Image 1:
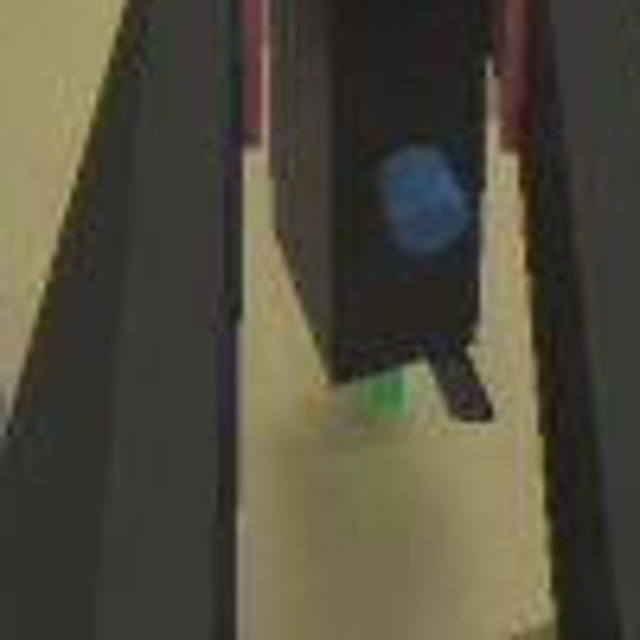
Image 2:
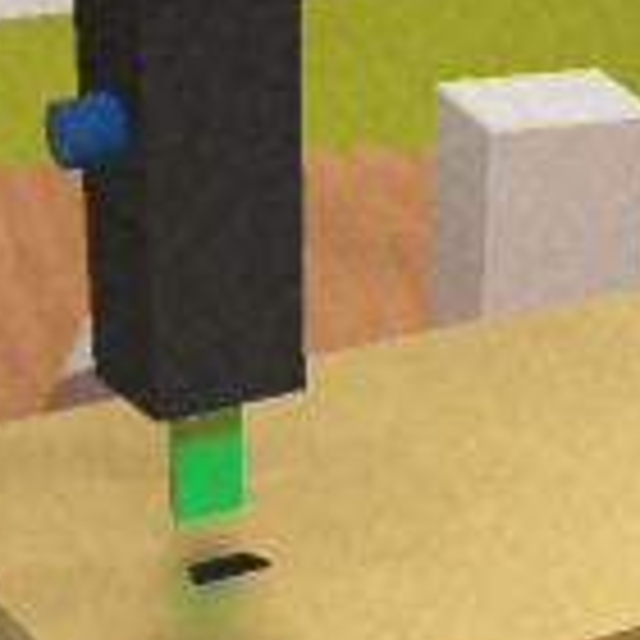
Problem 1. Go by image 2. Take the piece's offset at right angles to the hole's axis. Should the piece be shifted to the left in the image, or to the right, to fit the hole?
It should be shifted to the right.
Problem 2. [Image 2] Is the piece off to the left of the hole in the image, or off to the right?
It's off to the left.
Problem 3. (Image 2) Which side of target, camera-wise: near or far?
Far.
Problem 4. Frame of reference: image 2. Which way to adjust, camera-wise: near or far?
Near.
